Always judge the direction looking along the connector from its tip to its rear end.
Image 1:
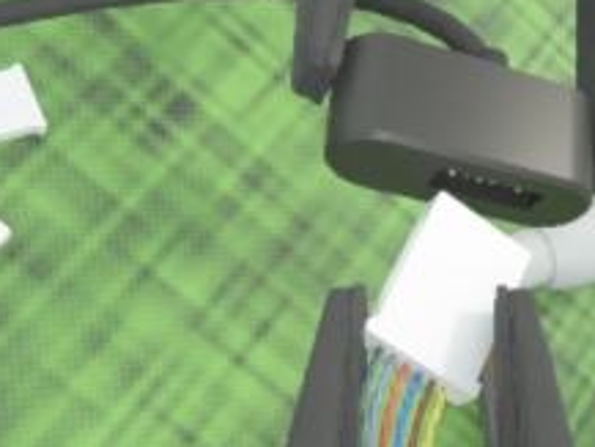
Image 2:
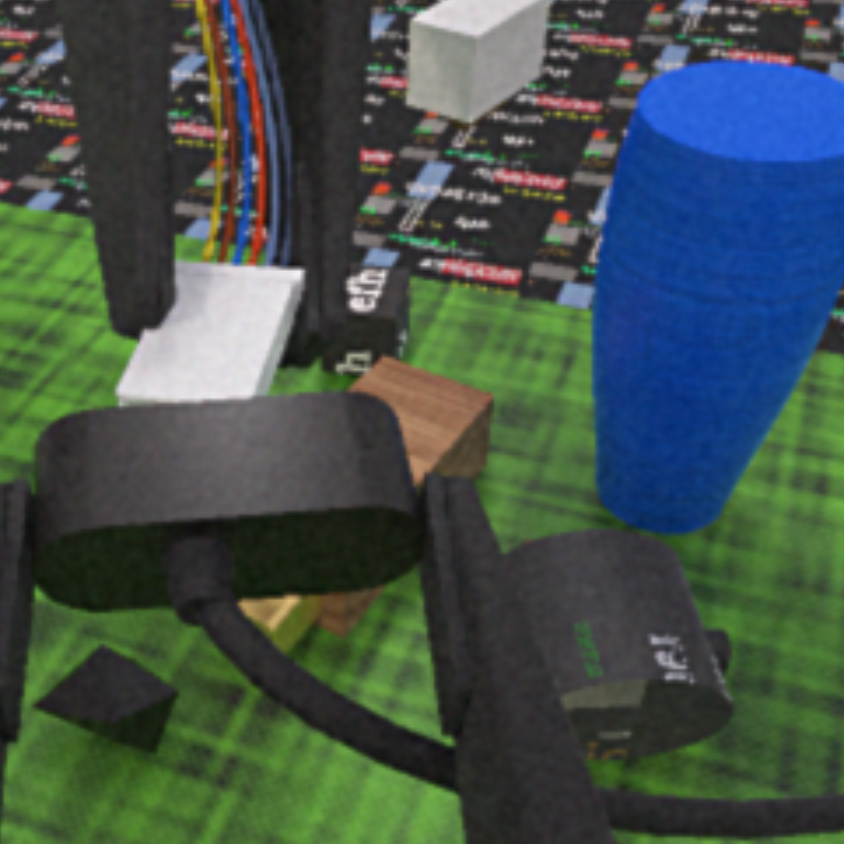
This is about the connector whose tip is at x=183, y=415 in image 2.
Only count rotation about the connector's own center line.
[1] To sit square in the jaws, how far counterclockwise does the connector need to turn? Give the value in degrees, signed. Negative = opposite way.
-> -29
